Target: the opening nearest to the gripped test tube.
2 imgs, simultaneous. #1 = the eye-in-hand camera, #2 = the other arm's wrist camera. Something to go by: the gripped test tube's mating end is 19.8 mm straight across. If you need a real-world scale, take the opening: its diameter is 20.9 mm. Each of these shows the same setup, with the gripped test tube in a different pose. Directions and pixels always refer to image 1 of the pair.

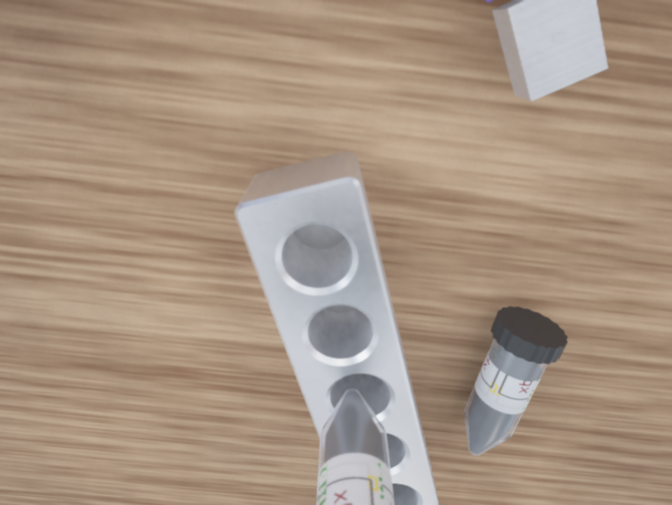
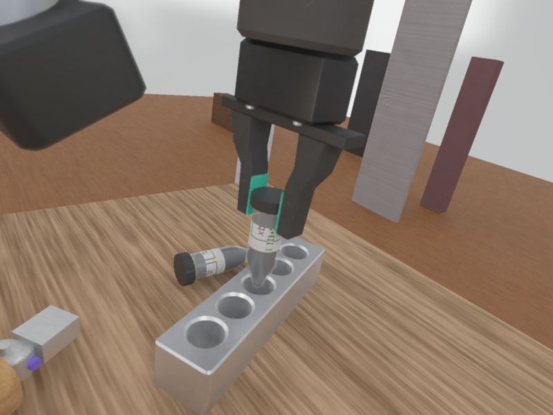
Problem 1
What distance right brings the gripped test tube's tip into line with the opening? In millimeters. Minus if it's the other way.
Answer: 2.7

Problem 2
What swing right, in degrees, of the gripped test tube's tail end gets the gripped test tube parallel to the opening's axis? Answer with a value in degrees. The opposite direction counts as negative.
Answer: 0.0

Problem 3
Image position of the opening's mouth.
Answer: (360, 400)

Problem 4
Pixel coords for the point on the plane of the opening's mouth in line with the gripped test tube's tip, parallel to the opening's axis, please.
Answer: (351, 389)

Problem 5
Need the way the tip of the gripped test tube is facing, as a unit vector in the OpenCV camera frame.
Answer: [0.01, -0.44, 0.90]

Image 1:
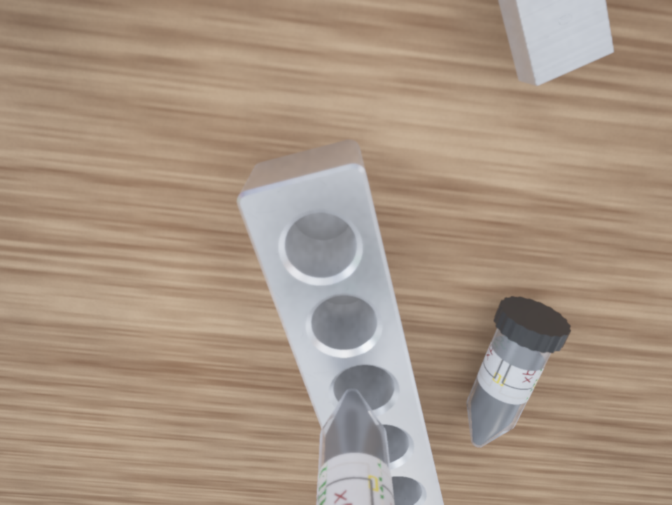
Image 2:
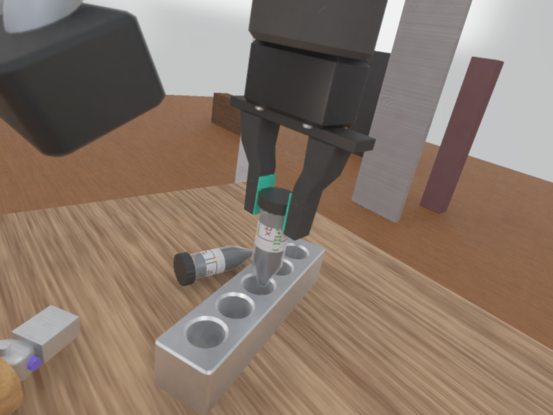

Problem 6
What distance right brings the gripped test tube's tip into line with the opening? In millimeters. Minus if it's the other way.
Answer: 4.1

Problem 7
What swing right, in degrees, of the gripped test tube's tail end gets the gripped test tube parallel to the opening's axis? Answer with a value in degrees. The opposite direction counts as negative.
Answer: 1.2

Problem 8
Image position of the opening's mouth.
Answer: (364, 392)

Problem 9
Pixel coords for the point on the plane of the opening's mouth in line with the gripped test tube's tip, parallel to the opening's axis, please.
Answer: (351, 389)

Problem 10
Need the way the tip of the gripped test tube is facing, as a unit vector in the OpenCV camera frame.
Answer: [0.01, -0.44, 0.90]

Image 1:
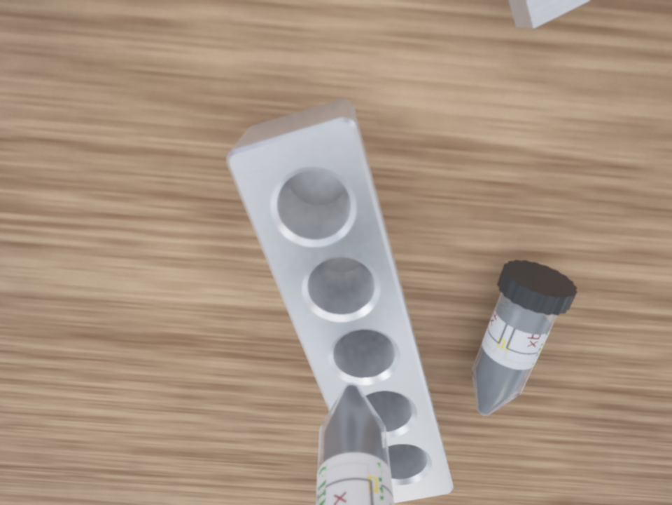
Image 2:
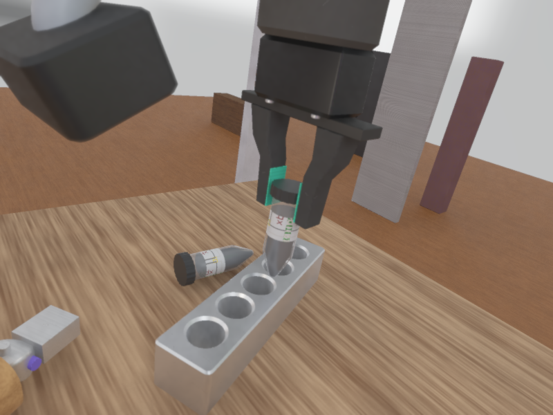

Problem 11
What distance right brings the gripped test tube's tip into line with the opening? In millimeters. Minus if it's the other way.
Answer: 4.8

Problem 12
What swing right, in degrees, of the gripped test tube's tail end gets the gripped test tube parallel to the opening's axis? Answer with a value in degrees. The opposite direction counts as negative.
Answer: 0.0

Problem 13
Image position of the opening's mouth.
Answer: (364, 357)

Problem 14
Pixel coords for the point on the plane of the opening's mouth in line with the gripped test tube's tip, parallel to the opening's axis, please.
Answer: (350, 375)

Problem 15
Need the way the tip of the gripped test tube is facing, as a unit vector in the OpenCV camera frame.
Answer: [0.01, -0.50, 0.87]
